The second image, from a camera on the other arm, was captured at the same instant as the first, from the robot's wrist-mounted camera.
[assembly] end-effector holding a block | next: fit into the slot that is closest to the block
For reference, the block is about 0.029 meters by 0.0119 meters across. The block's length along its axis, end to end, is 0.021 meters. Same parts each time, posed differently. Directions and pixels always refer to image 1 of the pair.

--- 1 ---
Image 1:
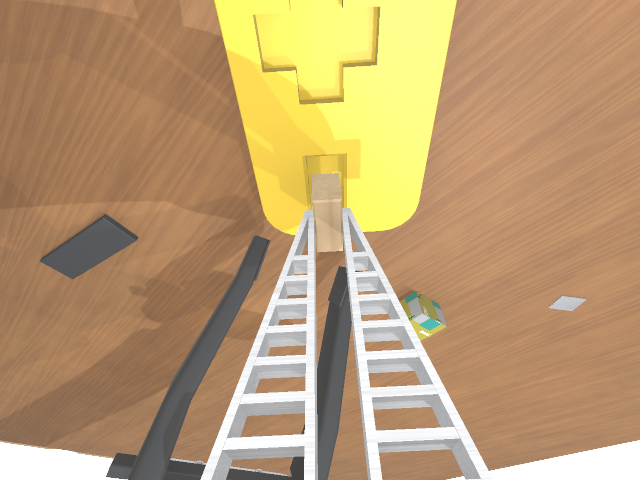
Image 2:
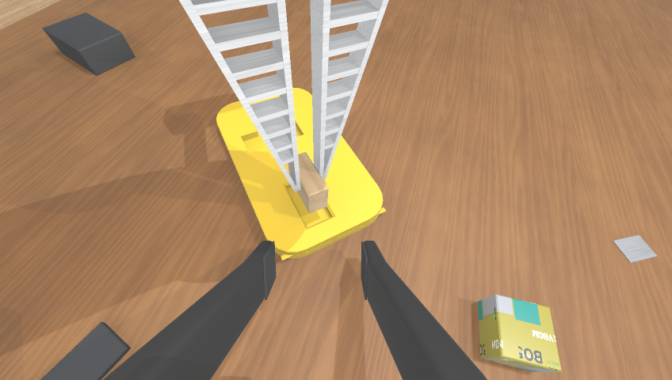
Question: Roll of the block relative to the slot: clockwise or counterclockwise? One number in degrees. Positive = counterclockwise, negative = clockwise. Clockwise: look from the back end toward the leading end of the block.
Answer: 0
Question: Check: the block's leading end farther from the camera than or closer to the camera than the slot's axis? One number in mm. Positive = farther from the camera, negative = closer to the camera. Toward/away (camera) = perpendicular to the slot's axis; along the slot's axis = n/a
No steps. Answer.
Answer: 0.0
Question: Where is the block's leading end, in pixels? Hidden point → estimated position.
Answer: x=327, y=199
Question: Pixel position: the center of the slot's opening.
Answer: x=326, y=189
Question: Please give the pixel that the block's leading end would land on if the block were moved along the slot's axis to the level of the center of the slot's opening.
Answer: x=326, y=189

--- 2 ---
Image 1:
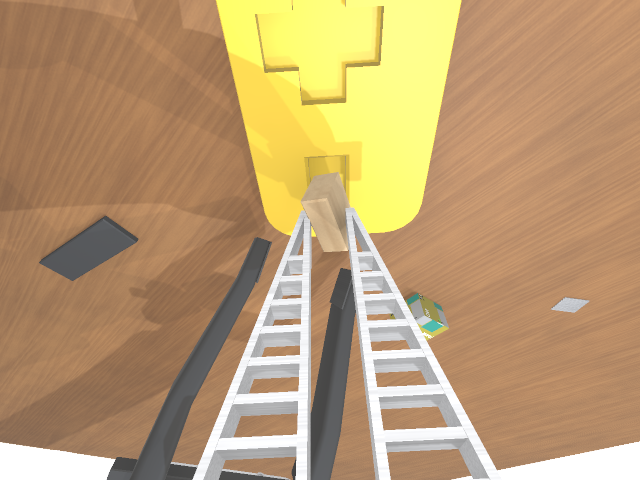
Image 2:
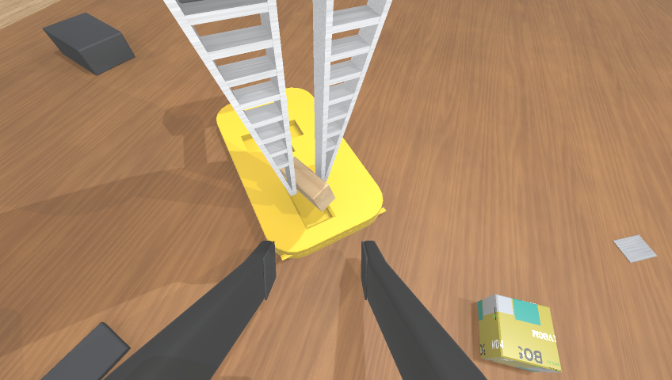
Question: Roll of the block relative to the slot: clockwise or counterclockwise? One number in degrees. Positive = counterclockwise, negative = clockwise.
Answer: 17
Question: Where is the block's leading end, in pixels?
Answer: x=336, y=199
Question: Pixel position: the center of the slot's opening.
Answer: x=328, y=190
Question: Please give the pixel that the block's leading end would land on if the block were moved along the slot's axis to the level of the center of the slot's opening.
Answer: x=335, y=190

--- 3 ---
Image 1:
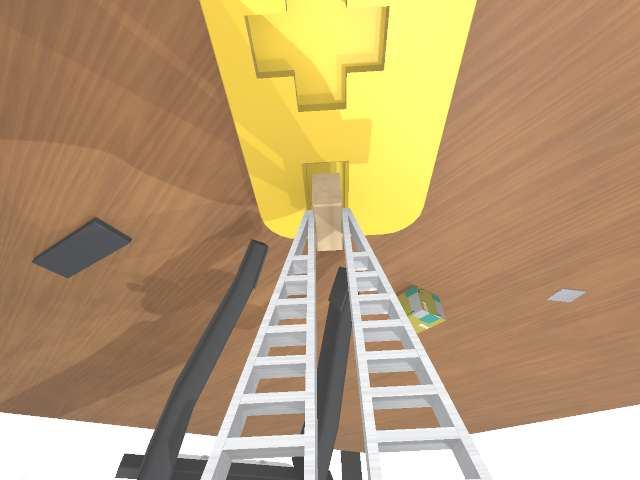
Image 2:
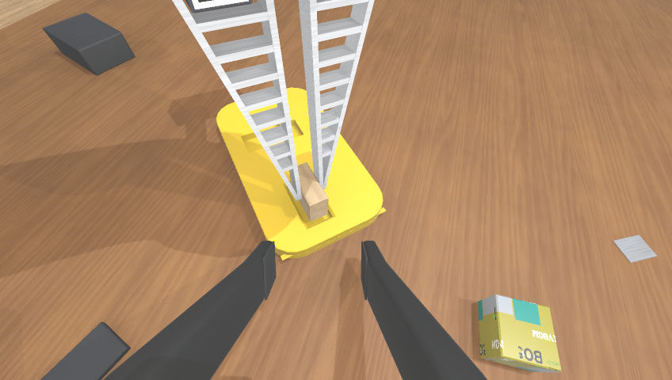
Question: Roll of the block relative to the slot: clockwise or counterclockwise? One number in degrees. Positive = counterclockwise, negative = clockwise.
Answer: 0
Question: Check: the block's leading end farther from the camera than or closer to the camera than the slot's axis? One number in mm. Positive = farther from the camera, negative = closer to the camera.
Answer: 1.0
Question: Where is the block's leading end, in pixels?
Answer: x=327, y=197
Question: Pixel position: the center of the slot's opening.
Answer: x=327, y=195
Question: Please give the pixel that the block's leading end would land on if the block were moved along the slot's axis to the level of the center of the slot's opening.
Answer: x=327, y=197
